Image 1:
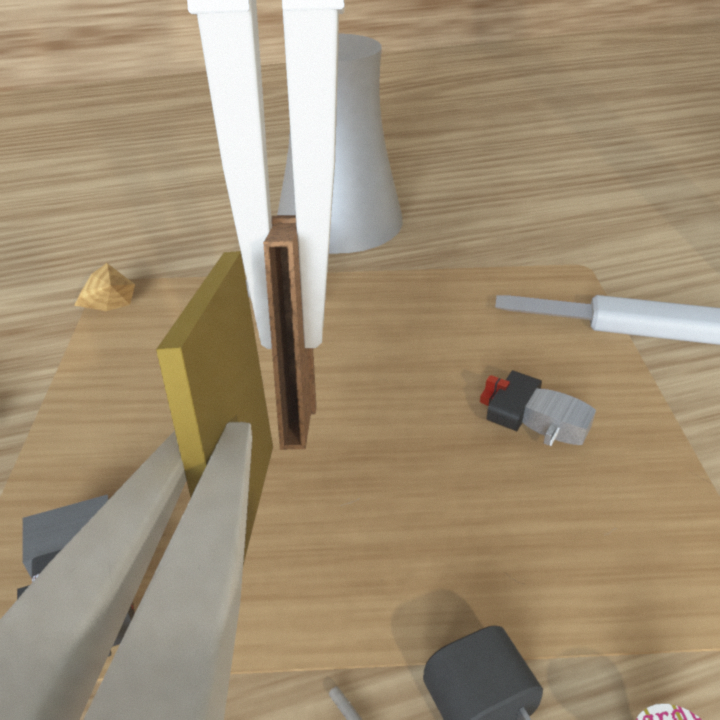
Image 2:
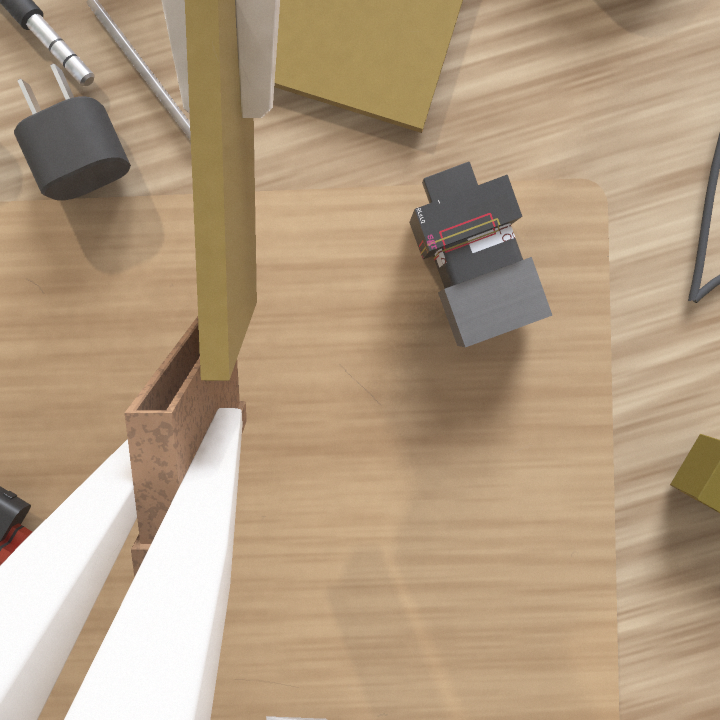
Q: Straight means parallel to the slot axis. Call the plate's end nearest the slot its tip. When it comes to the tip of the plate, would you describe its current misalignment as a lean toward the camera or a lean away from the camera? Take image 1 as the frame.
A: Toward
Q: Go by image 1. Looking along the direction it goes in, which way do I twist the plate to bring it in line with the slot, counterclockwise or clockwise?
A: Twist it 3° clockwise.
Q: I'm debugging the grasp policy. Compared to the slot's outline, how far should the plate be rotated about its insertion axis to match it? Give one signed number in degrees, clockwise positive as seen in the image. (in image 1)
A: 3°
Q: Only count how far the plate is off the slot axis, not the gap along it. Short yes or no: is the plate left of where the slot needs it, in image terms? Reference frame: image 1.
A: Yes
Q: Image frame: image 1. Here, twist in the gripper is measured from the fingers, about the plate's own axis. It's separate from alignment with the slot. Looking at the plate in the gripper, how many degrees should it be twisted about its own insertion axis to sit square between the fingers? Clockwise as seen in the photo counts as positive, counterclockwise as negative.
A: 3°
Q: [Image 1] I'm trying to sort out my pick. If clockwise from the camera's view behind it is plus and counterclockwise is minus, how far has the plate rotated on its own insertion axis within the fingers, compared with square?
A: -3°
